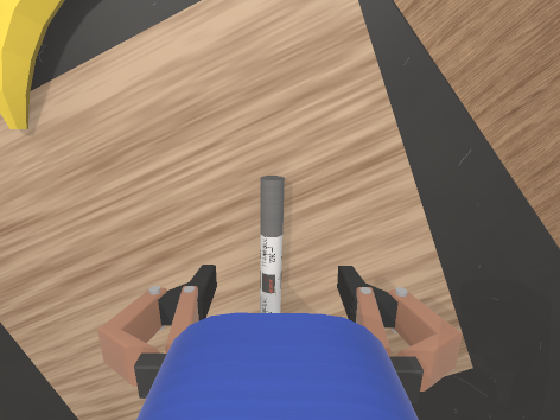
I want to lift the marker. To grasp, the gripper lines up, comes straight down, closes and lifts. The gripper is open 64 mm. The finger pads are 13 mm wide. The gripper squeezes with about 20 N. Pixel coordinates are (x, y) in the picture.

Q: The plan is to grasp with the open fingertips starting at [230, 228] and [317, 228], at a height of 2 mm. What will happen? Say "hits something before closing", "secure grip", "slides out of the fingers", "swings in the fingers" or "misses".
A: secure grip
